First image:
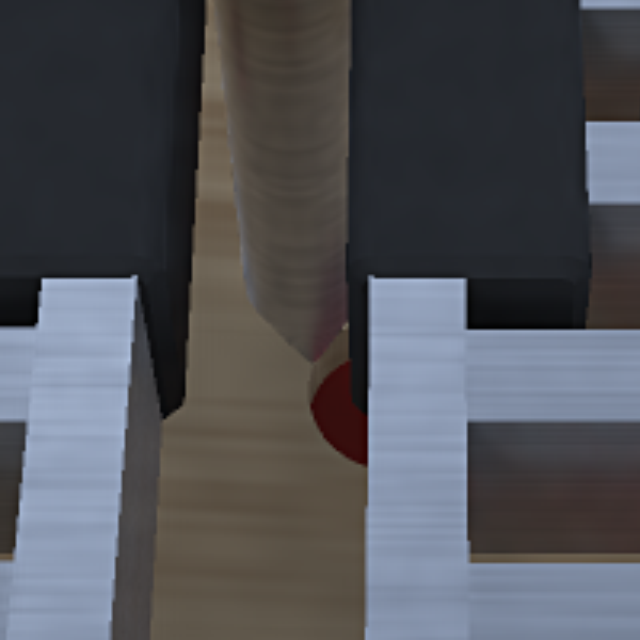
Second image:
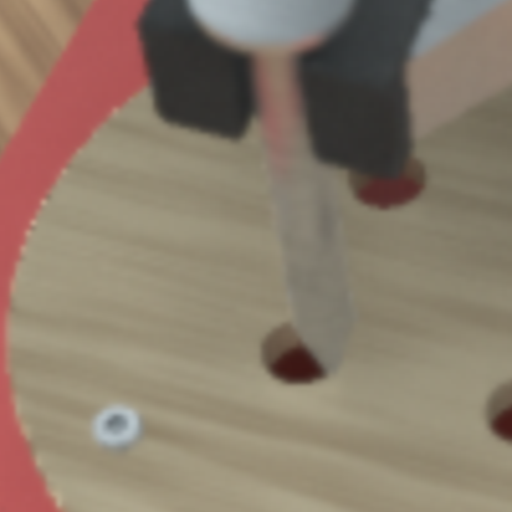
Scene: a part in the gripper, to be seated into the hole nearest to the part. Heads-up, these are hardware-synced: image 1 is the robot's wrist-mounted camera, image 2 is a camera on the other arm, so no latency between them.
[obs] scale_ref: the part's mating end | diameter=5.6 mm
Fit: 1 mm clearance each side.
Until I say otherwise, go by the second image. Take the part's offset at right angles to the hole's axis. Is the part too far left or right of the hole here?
right

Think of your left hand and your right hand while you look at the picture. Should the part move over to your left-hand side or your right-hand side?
It should move over to the left-hand side.

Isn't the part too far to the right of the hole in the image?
Yes

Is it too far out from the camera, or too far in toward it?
Too far in toward the camera, 3.3 mm.

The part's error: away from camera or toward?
Toward the camera.

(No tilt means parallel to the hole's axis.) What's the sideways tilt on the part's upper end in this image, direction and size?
Right, 2°
